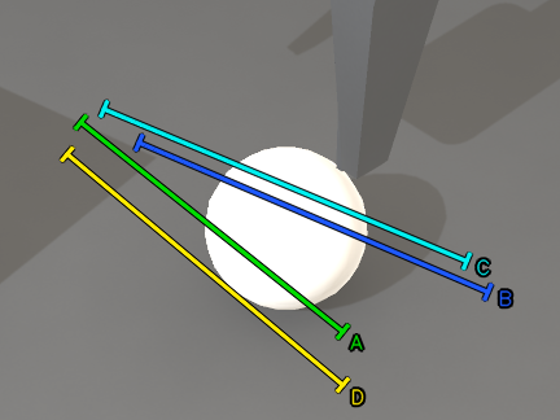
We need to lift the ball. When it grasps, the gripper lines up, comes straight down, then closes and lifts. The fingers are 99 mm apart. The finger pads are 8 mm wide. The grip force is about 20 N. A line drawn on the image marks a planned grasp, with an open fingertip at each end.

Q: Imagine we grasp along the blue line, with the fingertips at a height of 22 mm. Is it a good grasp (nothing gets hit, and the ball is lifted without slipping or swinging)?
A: Yes.
